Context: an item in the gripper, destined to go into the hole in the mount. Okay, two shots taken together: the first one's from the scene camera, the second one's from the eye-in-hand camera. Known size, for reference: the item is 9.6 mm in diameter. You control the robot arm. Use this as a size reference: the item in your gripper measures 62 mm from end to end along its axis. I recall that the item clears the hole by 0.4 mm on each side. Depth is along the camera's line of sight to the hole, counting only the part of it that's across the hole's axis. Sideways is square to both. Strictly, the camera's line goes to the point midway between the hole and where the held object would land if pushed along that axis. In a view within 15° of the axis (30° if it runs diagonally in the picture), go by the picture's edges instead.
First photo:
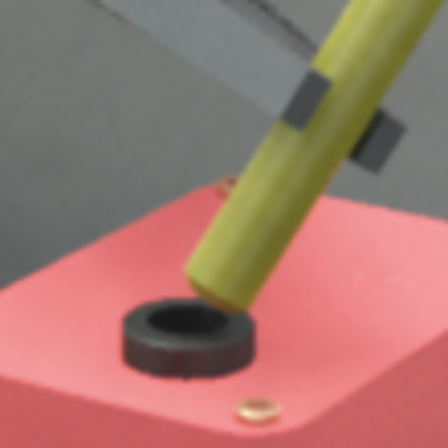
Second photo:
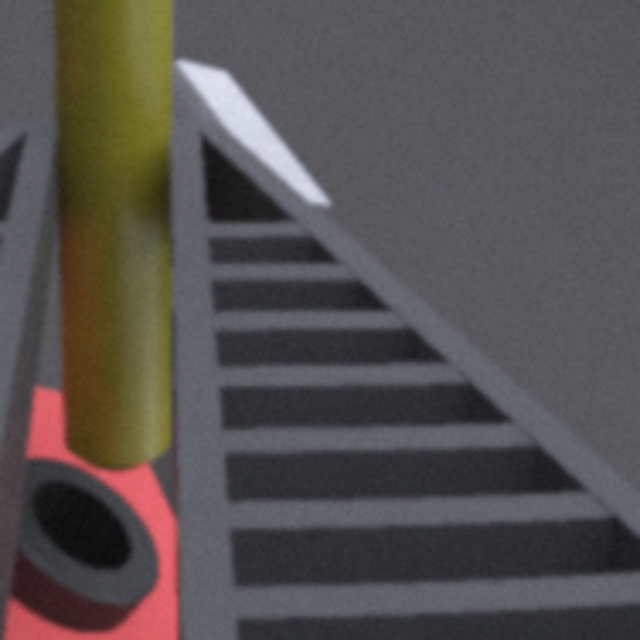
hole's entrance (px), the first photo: [187, 320]
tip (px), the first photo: [210, 300]
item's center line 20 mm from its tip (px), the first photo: [297, 161]
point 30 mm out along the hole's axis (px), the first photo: [188, 87]
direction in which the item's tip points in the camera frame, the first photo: [-0.53, 0.82, 0.21]
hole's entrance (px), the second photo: [82, 525]
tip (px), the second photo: [116, 453]
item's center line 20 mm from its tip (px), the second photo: [114, 251]
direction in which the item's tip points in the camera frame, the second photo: [0.00, 0.96, 0.28]
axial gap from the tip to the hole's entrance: 5 mm
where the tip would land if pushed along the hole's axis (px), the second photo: [89, 486]
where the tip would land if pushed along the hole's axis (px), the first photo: [209, 335]

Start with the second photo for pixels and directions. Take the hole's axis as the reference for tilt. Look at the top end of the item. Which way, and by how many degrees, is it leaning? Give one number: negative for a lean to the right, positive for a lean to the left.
+34°

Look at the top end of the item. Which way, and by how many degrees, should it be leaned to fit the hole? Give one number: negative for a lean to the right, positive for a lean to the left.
-34°

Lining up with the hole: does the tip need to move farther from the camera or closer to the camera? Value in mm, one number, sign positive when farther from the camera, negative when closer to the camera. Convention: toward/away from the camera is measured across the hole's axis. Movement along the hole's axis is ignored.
-6

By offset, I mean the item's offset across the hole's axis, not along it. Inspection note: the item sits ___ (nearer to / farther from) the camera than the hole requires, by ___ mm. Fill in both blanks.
Farther from, 6 mm

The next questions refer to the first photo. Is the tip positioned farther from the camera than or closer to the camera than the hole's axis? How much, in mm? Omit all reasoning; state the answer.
5 mm closer

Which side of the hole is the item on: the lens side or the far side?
the lens side
